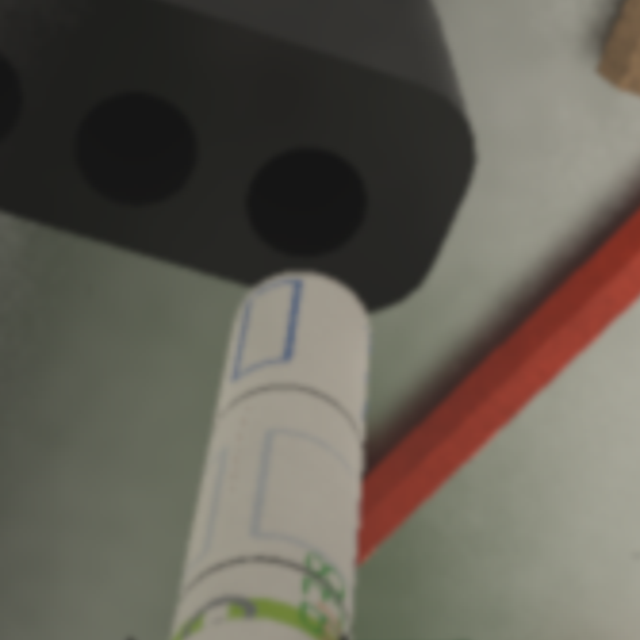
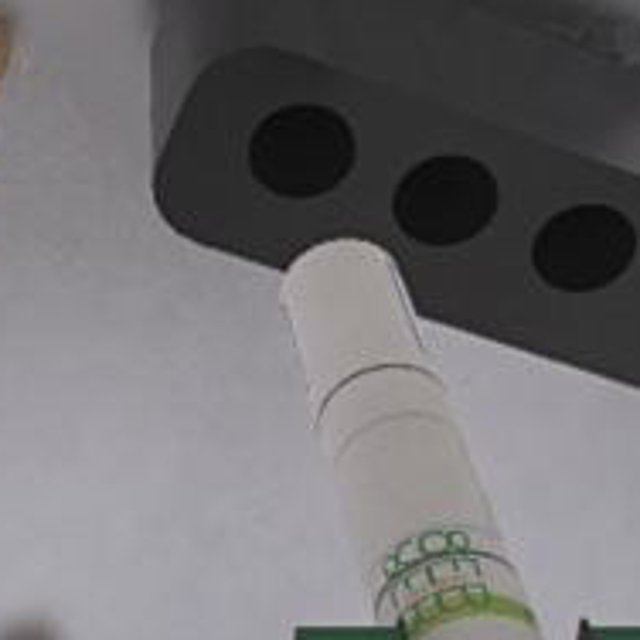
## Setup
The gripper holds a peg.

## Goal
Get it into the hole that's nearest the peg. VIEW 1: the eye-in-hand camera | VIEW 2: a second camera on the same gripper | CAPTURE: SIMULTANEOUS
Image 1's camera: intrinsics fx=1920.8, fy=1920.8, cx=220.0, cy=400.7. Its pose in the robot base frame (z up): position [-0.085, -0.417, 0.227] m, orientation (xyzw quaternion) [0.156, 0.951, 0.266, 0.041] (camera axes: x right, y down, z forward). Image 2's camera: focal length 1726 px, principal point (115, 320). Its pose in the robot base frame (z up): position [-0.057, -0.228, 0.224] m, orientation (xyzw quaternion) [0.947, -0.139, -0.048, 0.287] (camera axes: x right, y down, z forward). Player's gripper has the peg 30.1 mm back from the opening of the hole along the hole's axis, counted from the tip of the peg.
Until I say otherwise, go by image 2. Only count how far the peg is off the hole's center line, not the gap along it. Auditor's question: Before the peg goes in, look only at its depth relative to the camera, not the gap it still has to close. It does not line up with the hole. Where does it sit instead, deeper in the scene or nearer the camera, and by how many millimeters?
Deeper in the scene, 1 mm
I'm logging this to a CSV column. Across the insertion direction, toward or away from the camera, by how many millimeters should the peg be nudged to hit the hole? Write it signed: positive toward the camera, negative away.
1
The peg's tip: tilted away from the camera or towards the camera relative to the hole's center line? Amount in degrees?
Towards, 3 degrees
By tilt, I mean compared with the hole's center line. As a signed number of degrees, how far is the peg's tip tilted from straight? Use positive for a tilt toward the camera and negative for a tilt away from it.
+3°
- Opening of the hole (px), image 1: (306, 203)
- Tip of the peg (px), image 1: (301, 334)
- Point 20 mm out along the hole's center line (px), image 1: (315, 289)
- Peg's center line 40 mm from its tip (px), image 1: (269, 573)
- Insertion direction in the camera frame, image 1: [0.00, -0.52, 0.86]
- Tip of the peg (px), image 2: (339, 290)
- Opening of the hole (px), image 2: (301, 151)
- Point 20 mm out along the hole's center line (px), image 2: (316, 236)
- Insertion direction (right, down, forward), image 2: [0.01, -0.56, 0.83]
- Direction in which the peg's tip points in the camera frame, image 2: [-0.09, -0.58, 0.81]
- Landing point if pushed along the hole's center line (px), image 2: (315, 156)
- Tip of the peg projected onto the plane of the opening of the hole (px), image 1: (290, 198)
